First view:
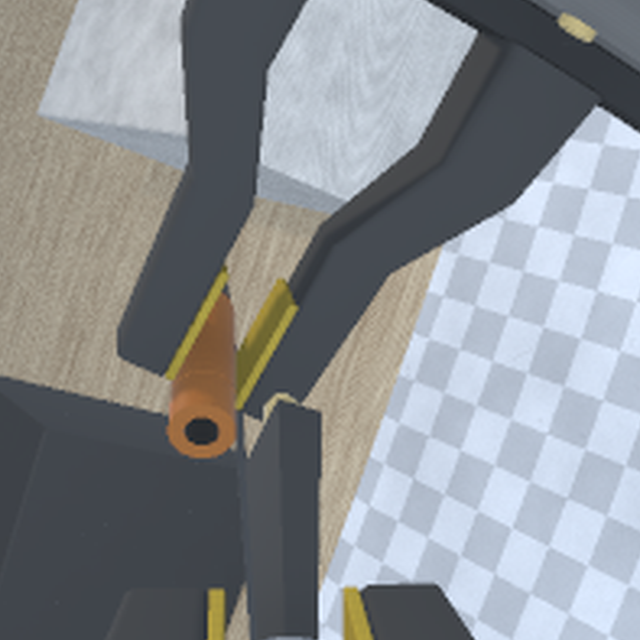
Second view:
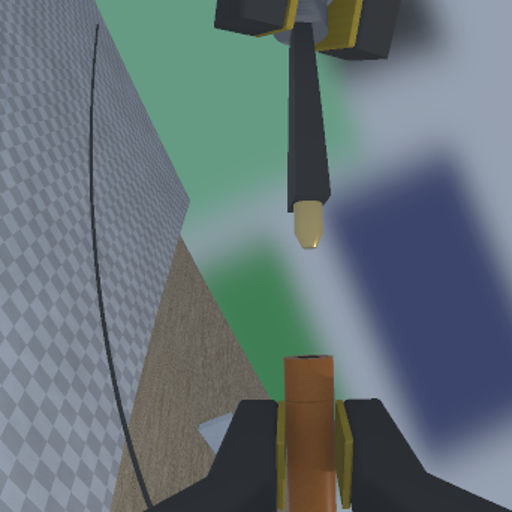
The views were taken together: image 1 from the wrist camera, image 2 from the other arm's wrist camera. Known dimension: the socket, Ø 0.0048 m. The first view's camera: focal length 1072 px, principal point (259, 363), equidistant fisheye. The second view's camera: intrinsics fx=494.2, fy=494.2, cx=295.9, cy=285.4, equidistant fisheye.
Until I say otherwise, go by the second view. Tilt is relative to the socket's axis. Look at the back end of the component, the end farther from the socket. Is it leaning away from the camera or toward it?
Away

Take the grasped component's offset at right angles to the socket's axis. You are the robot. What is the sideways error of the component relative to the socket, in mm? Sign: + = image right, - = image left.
+0.8 mm

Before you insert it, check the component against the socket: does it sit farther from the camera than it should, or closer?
Closer

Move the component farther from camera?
Yes

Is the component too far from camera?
No
